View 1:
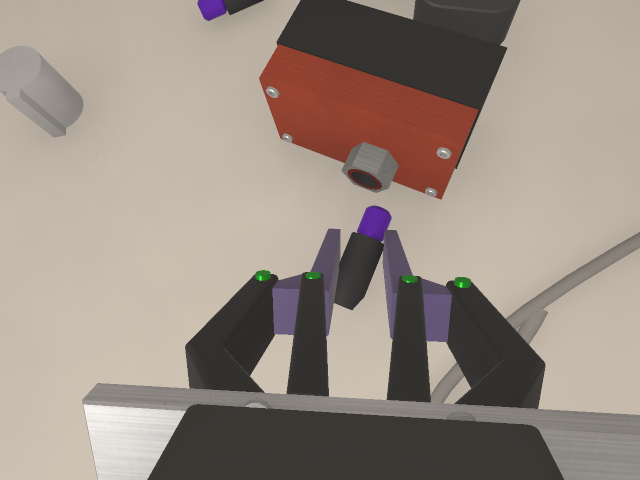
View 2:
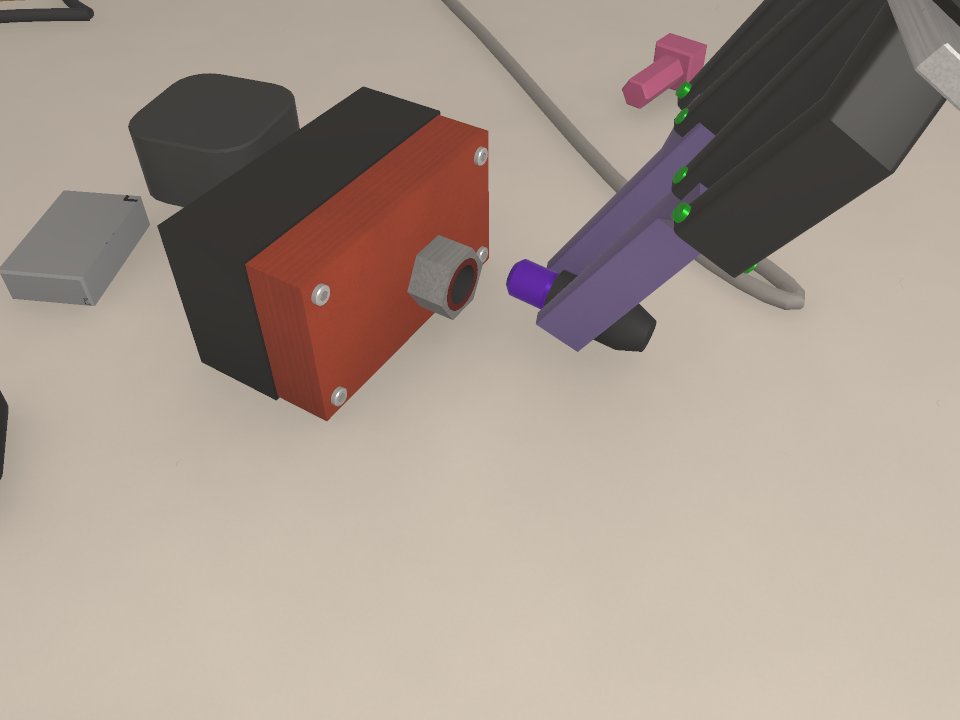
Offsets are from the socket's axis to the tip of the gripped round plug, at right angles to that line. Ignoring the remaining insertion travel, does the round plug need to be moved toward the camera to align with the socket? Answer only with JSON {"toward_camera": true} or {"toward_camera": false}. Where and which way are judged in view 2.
{"toward_camera": true}

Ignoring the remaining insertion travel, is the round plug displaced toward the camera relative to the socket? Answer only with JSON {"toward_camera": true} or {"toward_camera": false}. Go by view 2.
{"toward_camera": false}

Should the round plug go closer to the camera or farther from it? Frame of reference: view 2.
Closer

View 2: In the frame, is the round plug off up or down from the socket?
up

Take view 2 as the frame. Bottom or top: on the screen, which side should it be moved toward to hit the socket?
bottom

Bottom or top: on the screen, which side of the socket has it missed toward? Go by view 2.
top

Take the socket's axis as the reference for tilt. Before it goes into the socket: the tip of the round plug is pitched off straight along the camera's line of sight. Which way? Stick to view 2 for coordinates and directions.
Toward the lens

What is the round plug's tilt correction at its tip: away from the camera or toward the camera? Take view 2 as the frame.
The tip needs 5.3° away from the camera.

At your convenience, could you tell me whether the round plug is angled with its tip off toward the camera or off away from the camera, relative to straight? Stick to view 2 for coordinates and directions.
Toward

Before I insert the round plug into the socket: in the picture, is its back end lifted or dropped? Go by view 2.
Dropped
